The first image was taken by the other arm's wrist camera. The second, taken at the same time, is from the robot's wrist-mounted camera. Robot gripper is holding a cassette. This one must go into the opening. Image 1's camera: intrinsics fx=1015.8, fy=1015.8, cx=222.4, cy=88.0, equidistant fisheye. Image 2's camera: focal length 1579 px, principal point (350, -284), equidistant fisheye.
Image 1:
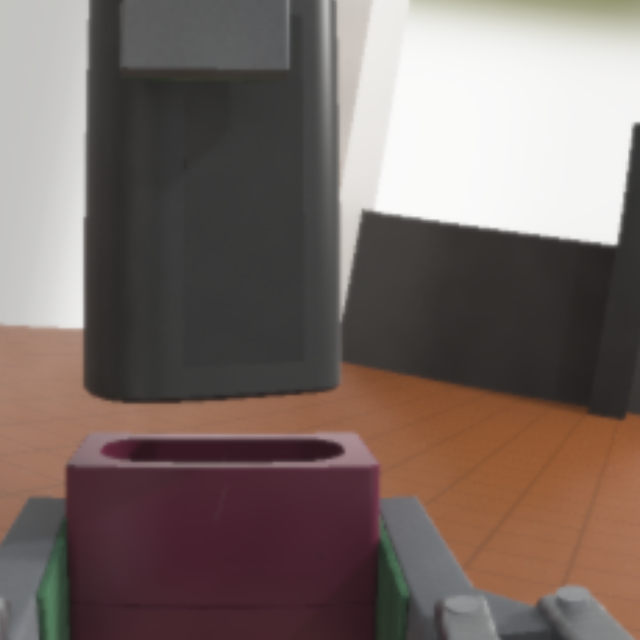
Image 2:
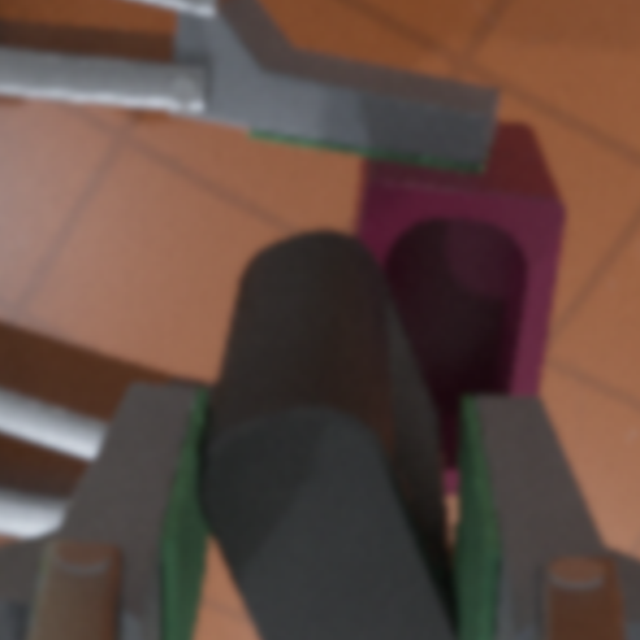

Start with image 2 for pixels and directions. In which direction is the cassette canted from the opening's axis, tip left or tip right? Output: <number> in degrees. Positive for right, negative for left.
-1
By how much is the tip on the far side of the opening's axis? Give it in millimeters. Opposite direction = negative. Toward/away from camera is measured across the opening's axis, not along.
-3
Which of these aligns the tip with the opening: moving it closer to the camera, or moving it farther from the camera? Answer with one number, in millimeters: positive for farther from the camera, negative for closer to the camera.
+3
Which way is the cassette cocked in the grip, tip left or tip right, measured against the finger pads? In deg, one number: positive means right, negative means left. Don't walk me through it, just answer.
0
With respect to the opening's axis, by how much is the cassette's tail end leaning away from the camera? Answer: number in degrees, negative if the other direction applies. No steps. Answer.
0
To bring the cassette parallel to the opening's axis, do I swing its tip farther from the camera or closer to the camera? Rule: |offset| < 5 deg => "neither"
neither
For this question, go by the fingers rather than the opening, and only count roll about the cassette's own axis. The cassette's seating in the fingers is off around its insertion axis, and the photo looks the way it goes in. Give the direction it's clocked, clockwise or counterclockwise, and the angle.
counterclockwise, 22°
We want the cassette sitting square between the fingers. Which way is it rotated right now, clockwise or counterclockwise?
Right now it's rotated counterclockwise, by 22°.
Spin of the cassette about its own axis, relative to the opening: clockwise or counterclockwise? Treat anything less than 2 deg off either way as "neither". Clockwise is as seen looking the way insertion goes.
Counterclockwise
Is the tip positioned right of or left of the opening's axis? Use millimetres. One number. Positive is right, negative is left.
-15
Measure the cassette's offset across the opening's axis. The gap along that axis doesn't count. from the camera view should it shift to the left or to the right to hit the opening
to the right
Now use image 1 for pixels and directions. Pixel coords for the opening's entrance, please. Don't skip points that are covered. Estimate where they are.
(222, 449)
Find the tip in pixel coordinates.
(214, 391)
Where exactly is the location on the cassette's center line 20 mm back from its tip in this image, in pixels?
(214, 258)
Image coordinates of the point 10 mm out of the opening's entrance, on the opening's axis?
(222, 390)
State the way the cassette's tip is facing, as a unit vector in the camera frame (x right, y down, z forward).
[0.00, 0.99, -0.17]
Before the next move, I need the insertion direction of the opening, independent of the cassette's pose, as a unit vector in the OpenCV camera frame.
[0.00, 0.99, -0.16]
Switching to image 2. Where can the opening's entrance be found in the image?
(445, 347)
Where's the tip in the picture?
(339, 360)
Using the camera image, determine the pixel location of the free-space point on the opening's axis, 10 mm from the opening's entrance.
(448, 374)
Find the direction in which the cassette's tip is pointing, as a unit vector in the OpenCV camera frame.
[0.00, 0.02, 1.00]
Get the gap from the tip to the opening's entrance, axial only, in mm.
12
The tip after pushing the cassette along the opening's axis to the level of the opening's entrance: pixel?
(341, 329)
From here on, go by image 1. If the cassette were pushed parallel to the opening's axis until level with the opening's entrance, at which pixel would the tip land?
(214, 469)
